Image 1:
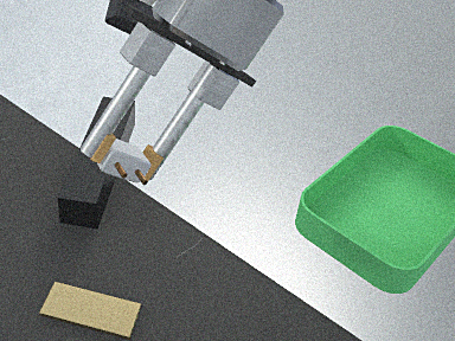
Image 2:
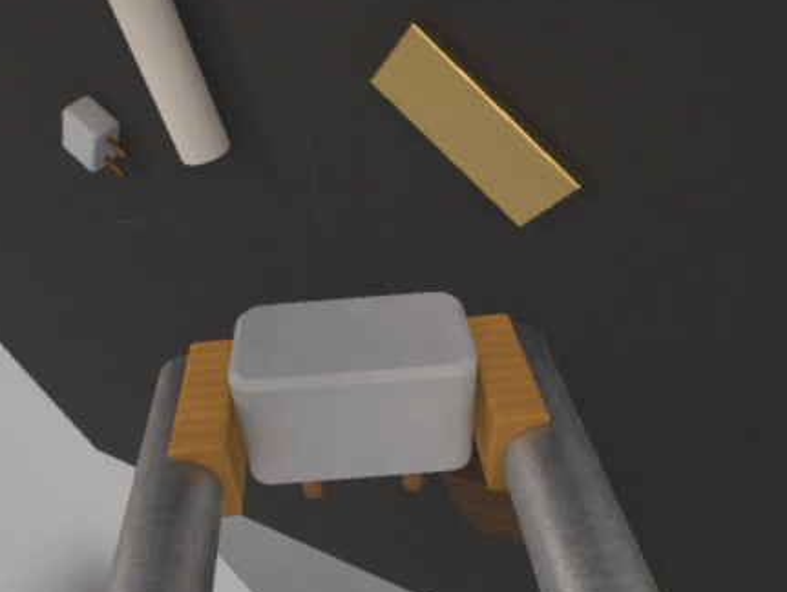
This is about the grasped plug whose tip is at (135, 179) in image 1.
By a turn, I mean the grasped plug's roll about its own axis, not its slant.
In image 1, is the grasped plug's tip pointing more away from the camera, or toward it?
Toward
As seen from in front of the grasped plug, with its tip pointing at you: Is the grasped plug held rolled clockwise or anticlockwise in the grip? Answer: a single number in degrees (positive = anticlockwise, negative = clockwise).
1
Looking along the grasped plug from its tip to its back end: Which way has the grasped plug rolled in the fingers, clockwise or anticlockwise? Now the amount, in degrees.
1° anticlockwise
